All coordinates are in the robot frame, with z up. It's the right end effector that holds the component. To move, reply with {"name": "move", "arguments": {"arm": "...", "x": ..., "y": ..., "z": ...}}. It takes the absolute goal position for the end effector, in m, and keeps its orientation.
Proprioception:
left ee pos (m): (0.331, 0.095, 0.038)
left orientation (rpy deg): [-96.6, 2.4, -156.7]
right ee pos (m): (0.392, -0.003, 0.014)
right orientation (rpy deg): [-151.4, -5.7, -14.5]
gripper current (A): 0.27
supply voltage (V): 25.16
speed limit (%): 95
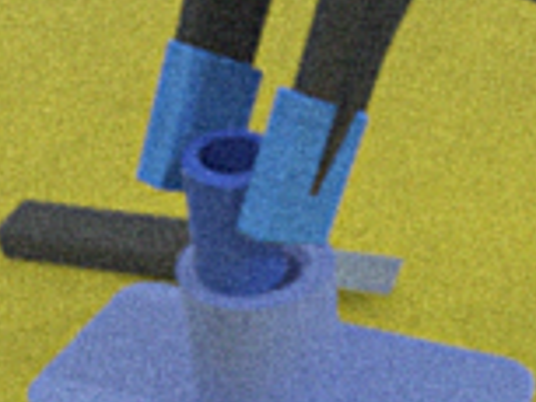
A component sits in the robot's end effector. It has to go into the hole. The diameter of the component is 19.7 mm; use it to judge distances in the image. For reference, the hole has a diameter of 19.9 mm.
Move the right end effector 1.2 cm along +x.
{"name": "move", "arguments": {"arm": "right", "x": 0.404, "y": -0.003, "z": 0.014}}
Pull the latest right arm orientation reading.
[-151.4, -5.7, -14.5]
